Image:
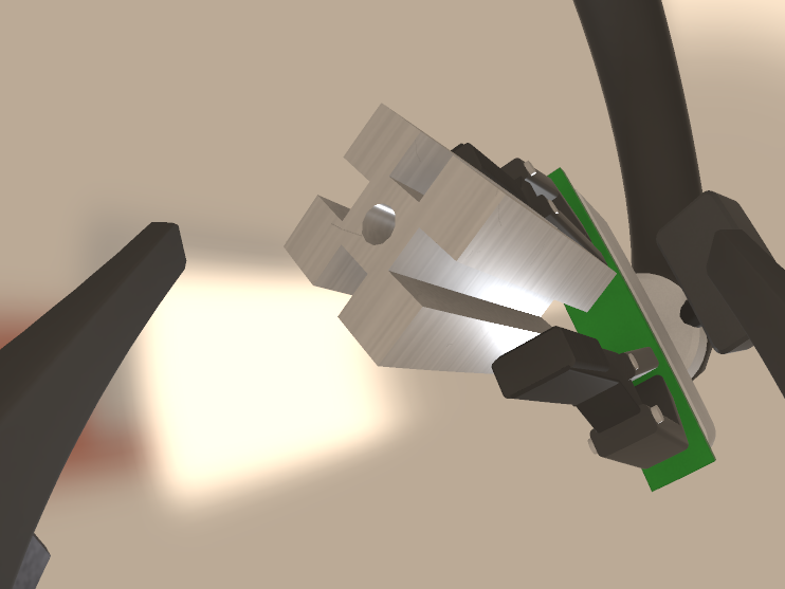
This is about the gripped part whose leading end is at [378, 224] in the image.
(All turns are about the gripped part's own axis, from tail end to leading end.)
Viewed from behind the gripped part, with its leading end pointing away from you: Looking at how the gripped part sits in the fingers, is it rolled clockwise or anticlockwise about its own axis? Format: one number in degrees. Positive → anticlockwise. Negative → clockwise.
-23

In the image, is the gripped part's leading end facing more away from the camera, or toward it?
Toward
